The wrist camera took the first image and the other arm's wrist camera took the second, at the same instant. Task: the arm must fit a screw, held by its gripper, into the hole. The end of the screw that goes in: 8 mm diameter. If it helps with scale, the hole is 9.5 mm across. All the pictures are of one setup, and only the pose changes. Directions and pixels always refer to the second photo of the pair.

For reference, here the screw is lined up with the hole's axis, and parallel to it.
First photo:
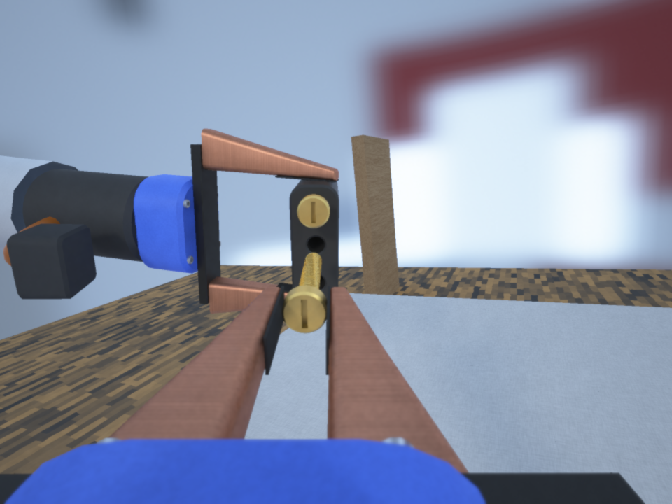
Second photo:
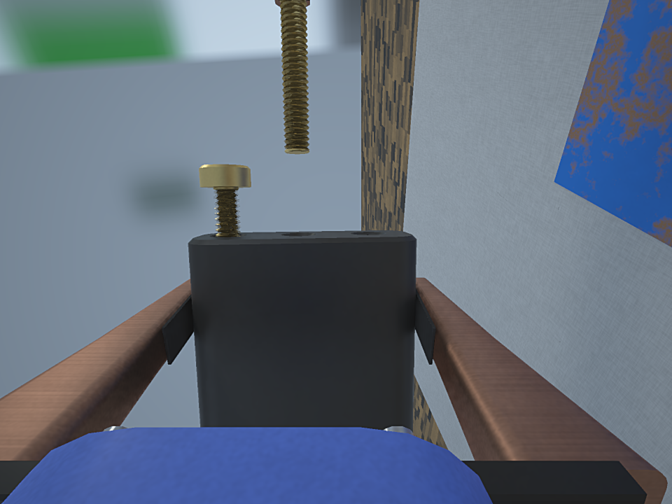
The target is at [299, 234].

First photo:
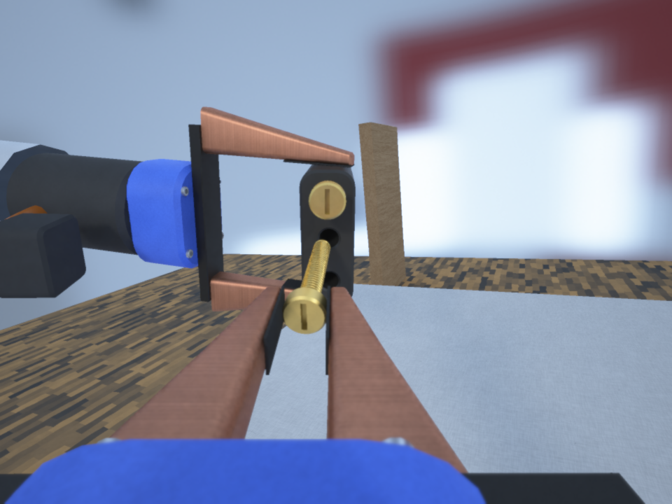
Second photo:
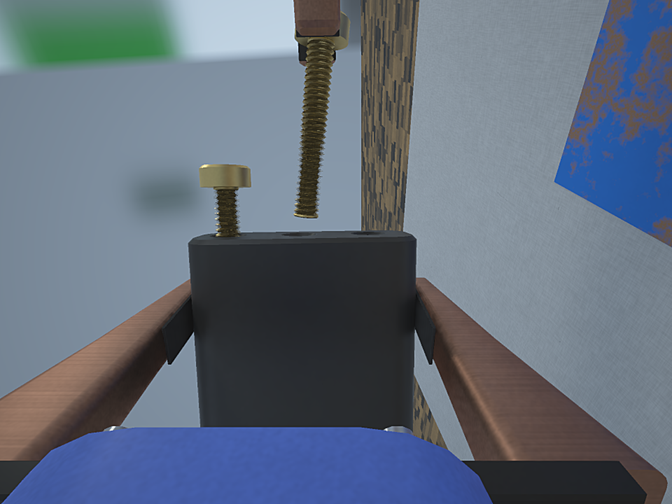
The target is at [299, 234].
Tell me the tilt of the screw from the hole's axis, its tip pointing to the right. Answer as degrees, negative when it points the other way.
-6
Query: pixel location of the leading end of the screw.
[305, 216]
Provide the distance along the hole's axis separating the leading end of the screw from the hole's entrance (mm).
5.7

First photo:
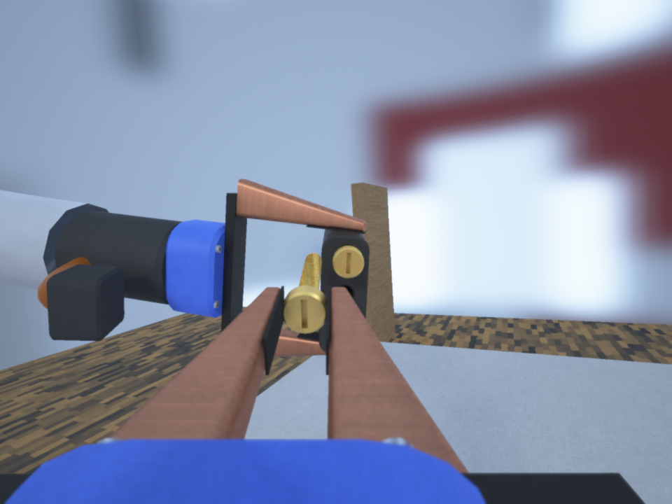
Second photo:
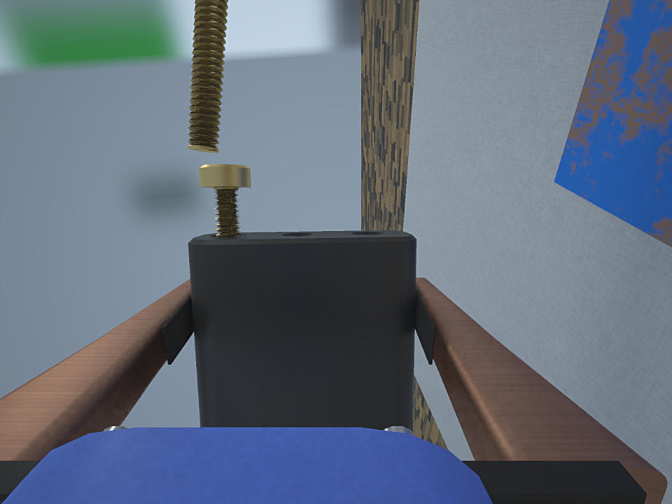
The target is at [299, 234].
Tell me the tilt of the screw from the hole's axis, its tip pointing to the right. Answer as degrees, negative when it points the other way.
-7
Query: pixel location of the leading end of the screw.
[203, 150]
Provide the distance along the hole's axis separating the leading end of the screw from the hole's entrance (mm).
23.8

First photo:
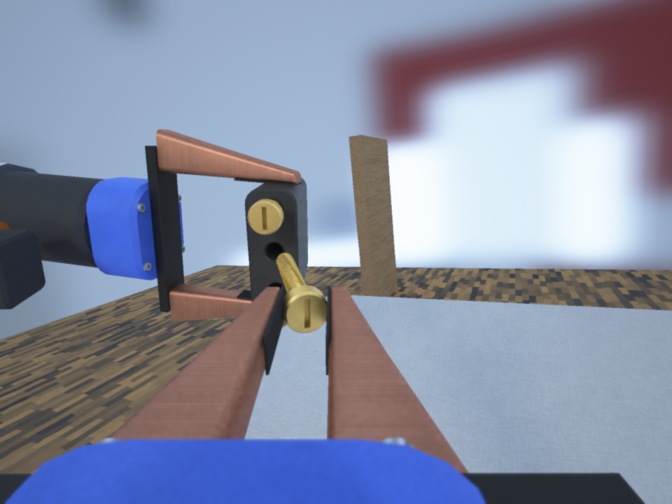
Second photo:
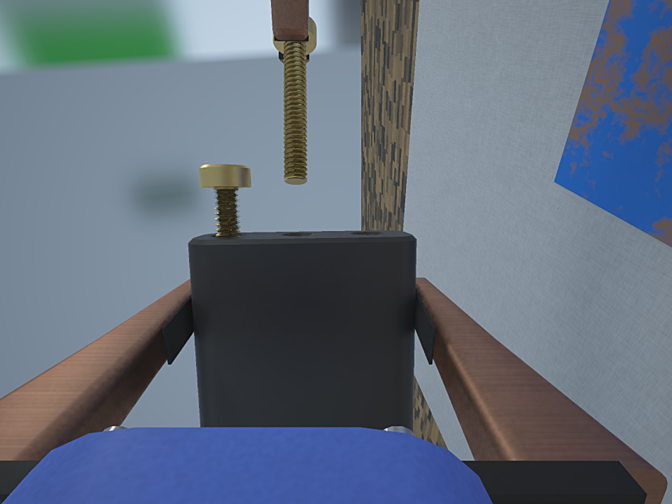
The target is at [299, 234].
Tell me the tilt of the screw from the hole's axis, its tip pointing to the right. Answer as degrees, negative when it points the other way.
-1
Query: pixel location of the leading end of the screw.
[295, 181]
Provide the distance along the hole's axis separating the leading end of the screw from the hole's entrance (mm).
16.8

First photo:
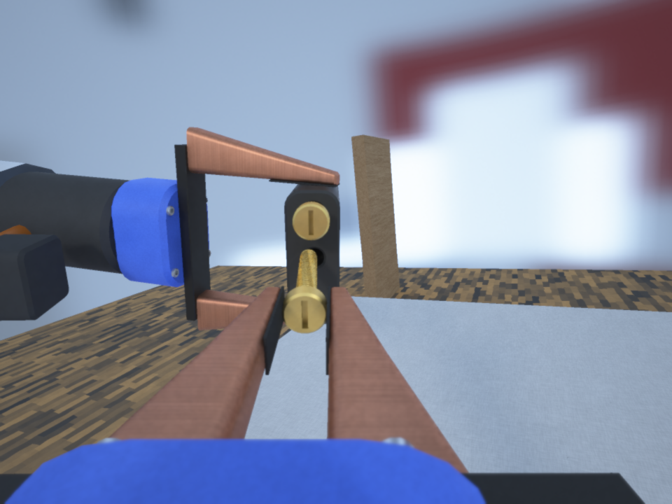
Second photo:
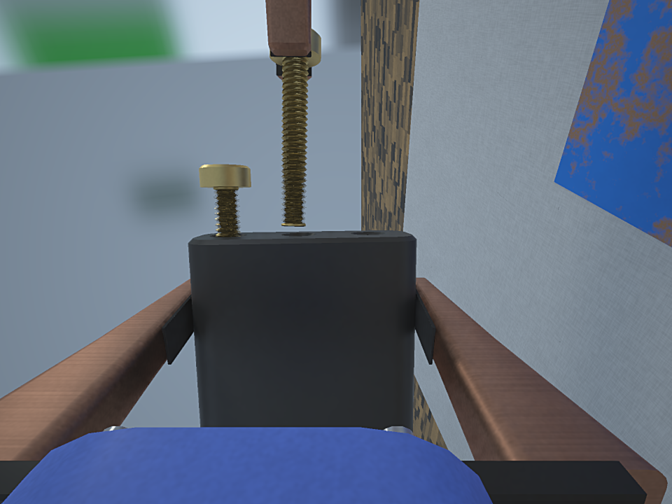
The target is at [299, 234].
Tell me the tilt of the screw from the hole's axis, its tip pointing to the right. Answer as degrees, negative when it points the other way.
-2
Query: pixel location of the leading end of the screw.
[293, 226]
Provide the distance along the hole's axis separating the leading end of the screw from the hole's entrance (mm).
2.8
